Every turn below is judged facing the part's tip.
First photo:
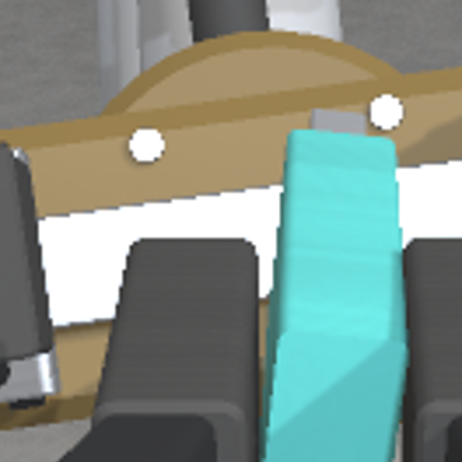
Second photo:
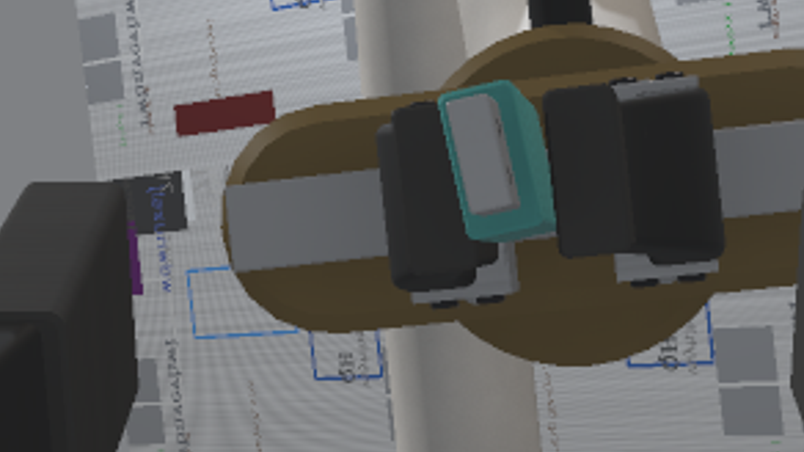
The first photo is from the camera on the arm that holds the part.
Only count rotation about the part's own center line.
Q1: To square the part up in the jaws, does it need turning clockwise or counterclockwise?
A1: Clockwise
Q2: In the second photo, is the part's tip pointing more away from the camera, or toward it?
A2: Toward
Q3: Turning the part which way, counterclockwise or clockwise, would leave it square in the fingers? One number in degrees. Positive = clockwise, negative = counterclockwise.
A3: +6
